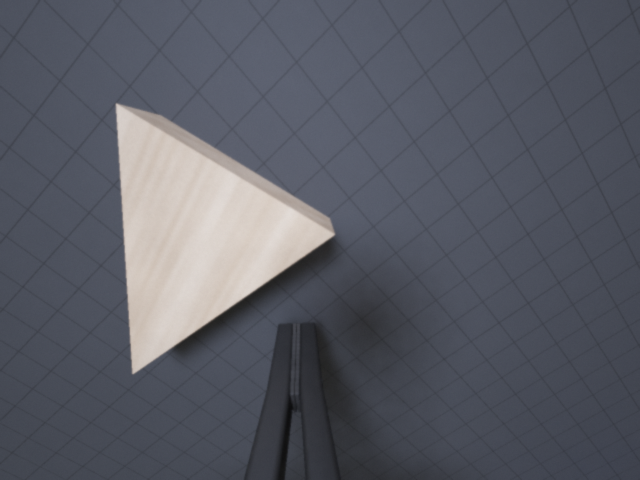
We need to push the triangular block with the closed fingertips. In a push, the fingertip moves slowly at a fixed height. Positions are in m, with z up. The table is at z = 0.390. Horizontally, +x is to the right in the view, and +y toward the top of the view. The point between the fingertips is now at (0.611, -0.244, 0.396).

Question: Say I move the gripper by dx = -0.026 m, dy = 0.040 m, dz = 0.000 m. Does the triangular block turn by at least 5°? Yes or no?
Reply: No

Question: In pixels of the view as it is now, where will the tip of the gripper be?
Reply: (229, 251)

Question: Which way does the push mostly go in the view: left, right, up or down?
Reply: up

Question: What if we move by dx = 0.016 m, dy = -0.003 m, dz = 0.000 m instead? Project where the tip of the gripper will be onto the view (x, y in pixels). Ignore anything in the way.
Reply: (333, 339)

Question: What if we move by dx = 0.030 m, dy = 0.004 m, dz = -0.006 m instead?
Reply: (362, 316)

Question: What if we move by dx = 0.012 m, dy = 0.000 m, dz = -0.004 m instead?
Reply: (323, 327)

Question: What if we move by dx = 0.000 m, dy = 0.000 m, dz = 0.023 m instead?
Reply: (295, 375)

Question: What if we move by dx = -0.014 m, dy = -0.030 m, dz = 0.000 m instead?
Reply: (270, 388)
